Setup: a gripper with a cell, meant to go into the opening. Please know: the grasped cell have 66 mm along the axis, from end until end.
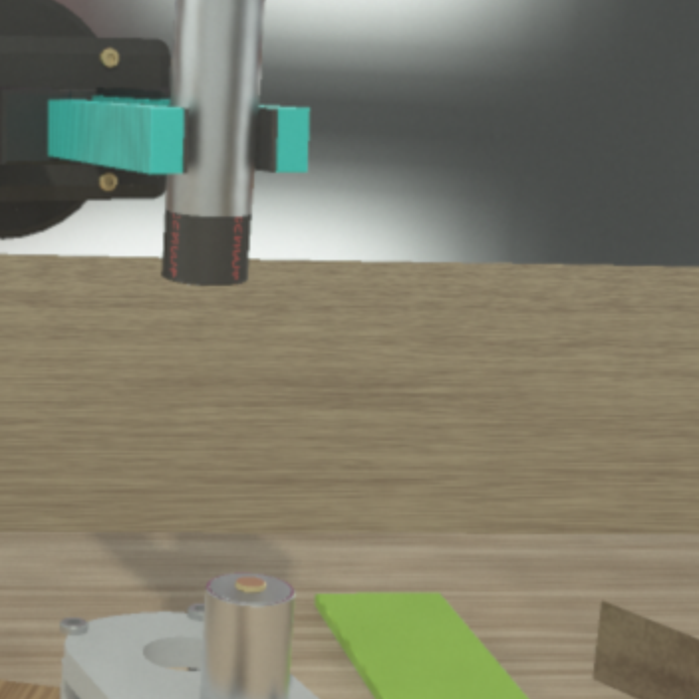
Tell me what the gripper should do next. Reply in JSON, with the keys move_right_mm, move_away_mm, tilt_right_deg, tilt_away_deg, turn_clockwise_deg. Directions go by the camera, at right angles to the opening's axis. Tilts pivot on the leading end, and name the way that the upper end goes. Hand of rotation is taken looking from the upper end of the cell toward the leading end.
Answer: {"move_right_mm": 0.0, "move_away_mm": 0.0, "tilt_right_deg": 0, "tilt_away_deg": -1, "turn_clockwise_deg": 0}
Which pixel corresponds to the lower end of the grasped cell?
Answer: (204, 278)
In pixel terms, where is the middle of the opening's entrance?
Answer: (185, 653)
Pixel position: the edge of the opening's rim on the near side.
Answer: (184, 670)
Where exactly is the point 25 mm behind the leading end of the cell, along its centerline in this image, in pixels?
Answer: (211, 160)
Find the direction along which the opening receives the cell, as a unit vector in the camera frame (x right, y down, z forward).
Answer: [-0.04, 0.97, 0.25]
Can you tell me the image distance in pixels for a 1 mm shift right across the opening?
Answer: 4.5
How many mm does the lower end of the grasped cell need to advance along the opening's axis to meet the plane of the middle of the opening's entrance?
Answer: 85 mm
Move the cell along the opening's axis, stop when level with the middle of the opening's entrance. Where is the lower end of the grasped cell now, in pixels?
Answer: (184, 653)
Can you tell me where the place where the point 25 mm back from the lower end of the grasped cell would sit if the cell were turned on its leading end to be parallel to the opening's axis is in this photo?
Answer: (210, 160)
